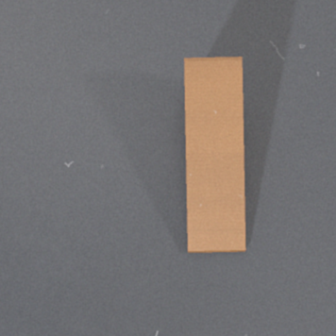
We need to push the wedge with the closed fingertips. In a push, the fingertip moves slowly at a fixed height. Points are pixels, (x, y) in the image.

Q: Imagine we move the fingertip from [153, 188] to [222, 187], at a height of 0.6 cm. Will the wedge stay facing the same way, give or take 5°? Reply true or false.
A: false
